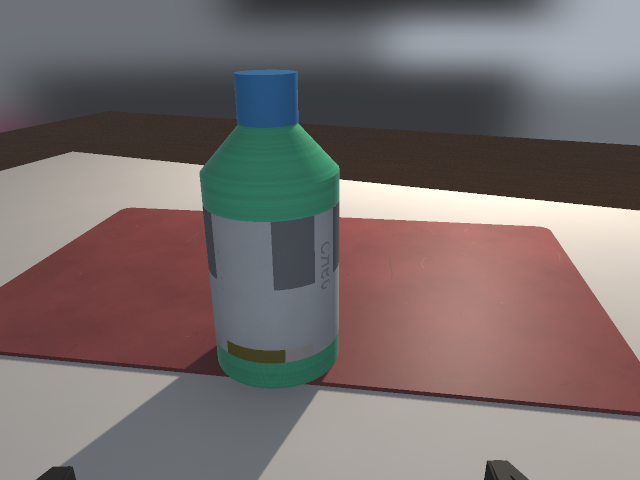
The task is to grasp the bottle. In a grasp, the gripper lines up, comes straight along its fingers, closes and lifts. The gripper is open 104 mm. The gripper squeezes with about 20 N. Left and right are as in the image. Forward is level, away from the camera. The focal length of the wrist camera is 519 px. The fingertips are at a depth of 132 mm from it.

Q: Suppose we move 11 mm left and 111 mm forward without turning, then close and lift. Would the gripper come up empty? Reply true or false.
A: true
